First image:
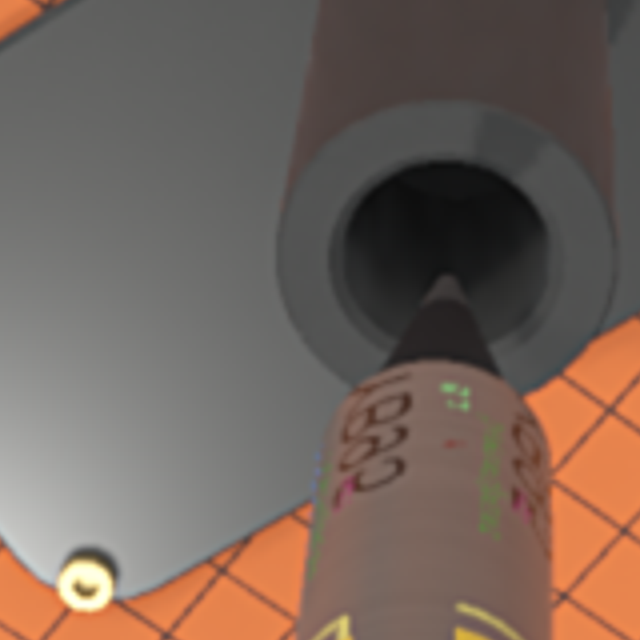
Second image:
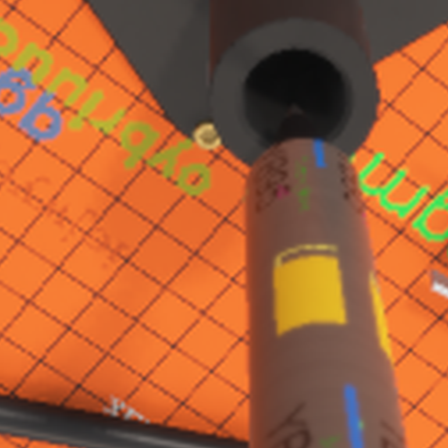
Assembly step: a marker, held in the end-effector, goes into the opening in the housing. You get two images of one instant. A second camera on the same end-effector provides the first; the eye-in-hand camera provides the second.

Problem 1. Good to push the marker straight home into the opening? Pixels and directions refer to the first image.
Yes. It's lined up and straight, so slide it straight in.
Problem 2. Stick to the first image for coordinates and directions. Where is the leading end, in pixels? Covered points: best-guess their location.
[447, 285]
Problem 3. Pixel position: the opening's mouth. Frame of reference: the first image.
[446, 262]
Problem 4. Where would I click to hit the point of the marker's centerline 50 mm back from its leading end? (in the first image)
[427, 595]
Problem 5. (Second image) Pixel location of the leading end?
[294, 109]
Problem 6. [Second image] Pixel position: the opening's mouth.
[294, 100]
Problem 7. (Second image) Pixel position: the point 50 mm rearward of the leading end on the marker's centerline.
[308, 251]
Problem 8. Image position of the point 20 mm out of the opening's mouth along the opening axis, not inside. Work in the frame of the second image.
[299, 149]
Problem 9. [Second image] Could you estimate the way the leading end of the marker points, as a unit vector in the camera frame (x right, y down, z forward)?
[-0.07, -0.40, 0.91]
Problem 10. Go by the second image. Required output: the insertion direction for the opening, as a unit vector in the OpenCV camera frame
[-0.07, -0.40, 0.91]
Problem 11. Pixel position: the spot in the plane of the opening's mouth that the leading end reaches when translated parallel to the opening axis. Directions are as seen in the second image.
[293, 100]
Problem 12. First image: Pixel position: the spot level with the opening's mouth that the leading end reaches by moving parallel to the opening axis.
[448, 263]
